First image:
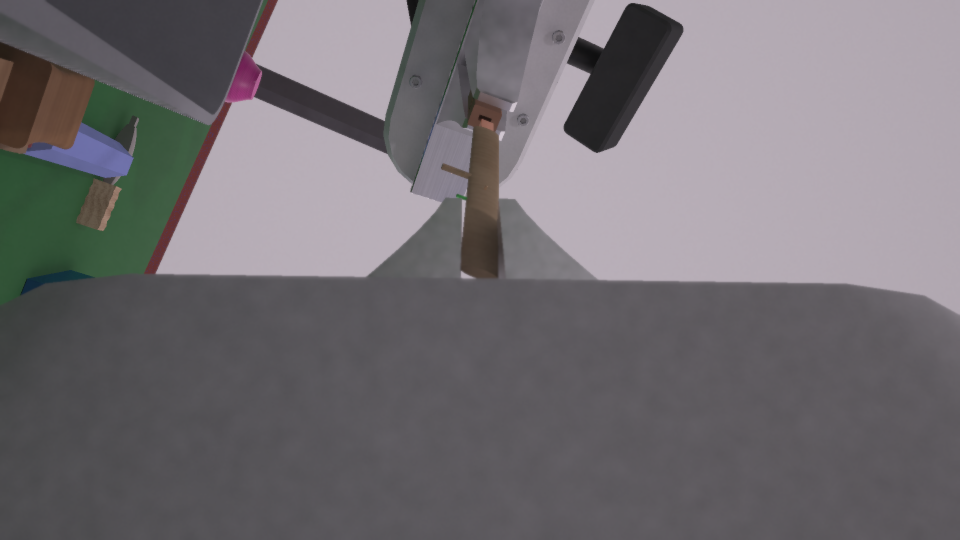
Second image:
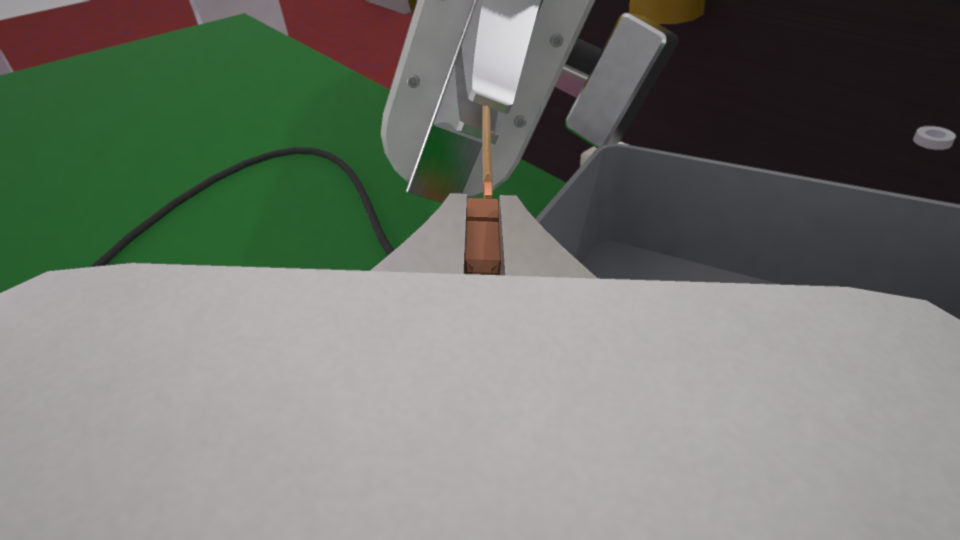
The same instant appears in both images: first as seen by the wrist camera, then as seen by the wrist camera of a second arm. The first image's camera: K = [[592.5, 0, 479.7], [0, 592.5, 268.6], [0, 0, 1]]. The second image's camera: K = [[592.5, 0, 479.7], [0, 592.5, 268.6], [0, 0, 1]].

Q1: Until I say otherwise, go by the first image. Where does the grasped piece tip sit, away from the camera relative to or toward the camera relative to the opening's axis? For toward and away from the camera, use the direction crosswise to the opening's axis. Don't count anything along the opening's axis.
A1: toward
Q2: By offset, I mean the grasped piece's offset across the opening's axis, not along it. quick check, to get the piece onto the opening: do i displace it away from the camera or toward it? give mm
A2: away from the camera, 1 mm
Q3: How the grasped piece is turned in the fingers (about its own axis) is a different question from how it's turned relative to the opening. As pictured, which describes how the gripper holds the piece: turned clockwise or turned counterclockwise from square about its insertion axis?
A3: It's held turned clockwise from square.
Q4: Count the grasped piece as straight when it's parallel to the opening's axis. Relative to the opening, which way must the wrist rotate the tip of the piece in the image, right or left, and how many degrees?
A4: Left, 2 degrees
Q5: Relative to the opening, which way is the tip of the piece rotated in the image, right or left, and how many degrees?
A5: Right, 2 degrees
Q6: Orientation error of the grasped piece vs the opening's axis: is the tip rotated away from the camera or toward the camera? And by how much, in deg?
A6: away, 1°
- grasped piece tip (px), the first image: (486, 123)
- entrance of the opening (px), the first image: (484, 119)
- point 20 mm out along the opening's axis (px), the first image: (486, 147)
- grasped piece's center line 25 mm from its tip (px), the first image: (484, 160)
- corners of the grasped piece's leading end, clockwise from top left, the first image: (481, 118), (493, 123), (491, 128), (479, 123)
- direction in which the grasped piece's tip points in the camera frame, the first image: [0.03, -0.57, 0.82]
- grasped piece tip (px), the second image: (487, 201)
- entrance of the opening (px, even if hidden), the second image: (481, 216)
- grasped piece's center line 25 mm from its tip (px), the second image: (487, 157)
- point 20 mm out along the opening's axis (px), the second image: (481, 173)
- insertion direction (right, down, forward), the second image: [0.00, 0.59, -0.81]
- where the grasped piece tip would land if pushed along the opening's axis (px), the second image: (488, 216)
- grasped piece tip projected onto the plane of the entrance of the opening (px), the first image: (486, 114)
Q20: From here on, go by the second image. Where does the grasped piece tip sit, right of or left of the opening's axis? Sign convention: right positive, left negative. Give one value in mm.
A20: 1
